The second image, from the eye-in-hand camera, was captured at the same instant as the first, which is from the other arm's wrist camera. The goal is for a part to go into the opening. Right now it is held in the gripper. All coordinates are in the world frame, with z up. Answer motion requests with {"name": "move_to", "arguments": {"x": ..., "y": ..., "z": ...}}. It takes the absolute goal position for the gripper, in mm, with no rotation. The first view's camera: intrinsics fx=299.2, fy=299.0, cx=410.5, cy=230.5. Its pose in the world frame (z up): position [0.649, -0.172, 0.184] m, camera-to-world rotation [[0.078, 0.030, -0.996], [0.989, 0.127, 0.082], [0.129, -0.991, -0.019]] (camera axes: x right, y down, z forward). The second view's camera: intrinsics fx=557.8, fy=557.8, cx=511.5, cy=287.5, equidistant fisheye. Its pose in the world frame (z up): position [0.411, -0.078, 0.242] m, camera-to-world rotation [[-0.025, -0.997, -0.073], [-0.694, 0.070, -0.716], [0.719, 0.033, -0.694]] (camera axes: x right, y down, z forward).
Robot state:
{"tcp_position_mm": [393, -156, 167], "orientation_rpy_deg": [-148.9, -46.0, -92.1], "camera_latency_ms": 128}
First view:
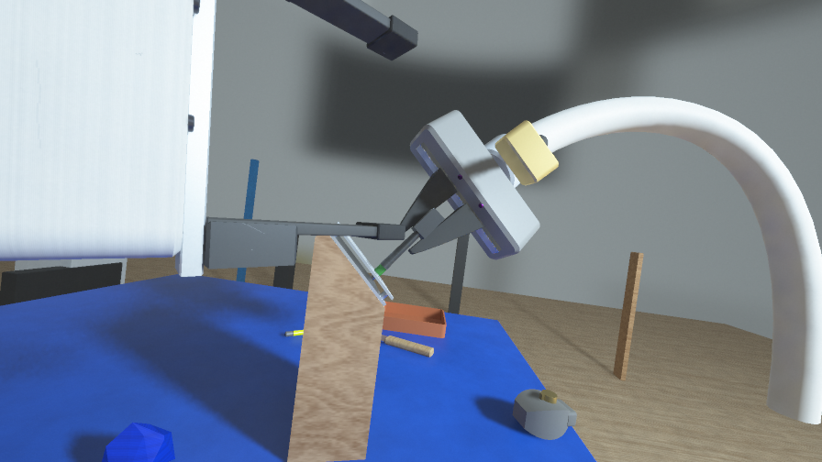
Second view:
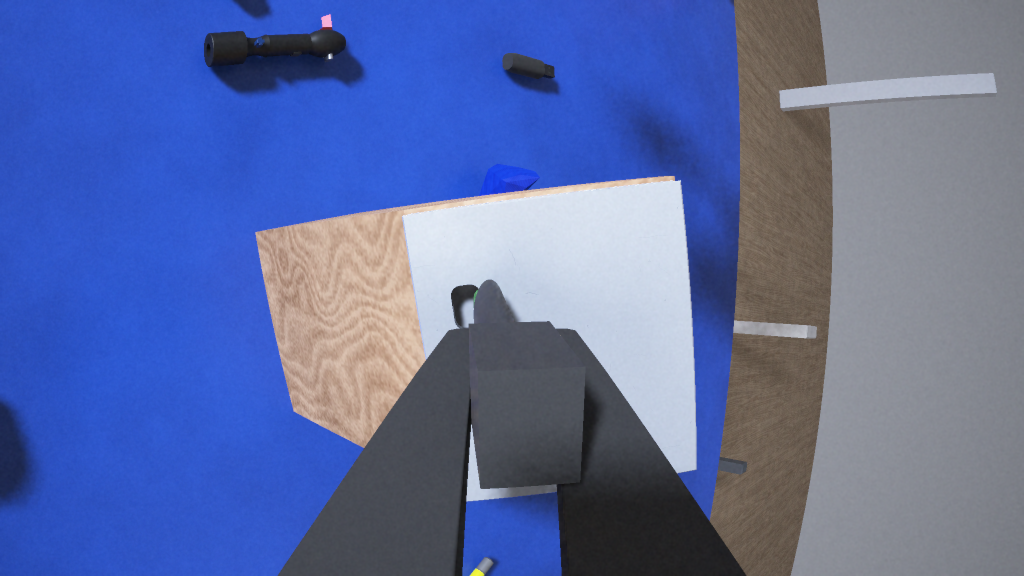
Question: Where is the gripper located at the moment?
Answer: [393, -156, 167]
